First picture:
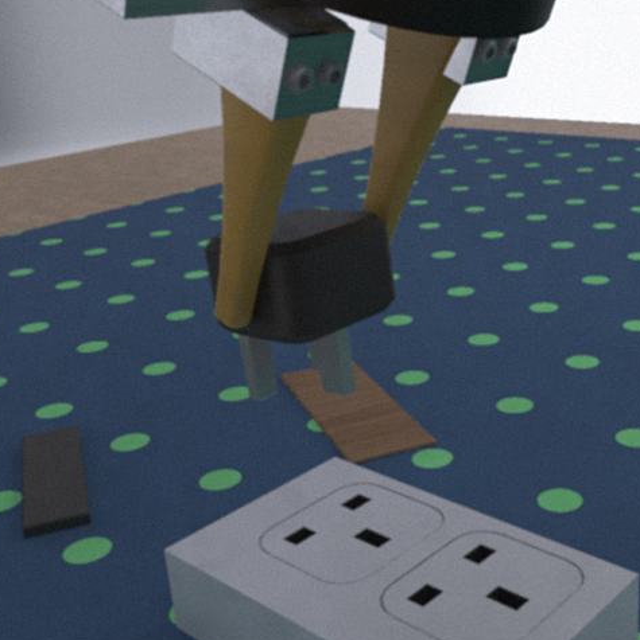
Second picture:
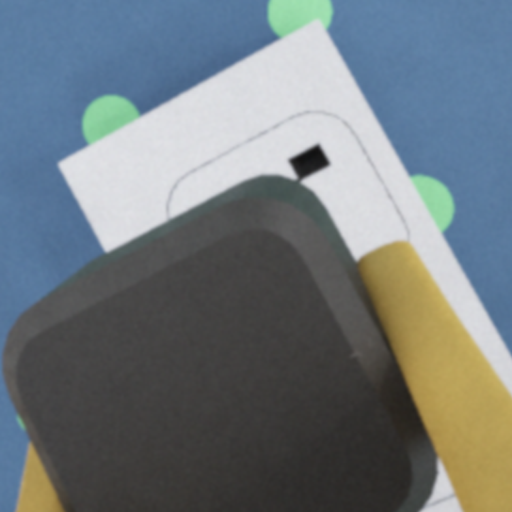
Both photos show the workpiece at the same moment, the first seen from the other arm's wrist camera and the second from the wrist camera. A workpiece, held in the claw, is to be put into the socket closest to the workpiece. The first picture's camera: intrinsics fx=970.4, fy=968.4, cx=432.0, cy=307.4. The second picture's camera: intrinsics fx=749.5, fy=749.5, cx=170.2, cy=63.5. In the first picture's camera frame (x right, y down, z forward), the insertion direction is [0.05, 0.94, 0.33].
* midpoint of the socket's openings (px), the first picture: [352, 529]
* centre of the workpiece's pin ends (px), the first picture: [320, 387]
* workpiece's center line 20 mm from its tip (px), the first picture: [308, 314]
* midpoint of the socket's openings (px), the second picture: [285, 225]
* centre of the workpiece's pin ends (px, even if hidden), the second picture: [247, 297]
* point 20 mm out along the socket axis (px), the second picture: [284, 252]
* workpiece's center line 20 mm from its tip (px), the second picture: [232, 340]
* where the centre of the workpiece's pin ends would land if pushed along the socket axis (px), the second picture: [259, 226]
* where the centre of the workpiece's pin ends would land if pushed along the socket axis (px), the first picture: [334, 534]
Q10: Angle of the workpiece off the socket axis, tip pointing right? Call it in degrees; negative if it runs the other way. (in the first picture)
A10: 3
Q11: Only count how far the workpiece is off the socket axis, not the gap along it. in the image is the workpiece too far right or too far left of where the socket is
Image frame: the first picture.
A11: too far left
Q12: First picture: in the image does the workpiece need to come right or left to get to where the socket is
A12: right
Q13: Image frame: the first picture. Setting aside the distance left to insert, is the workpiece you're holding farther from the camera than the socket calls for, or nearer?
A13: Nearer
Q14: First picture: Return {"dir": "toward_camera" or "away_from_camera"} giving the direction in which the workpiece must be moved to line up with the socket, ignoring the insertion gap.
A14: {"dir": "away_from_camera"}
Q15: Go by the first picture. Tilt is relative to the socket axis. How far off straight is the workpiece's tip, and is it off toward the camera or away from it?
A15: 3°, toward the camera
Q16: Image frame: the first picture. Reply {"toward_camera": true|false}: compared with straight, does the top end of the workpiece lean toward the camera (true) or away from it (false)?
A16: {"toward_camera": false}
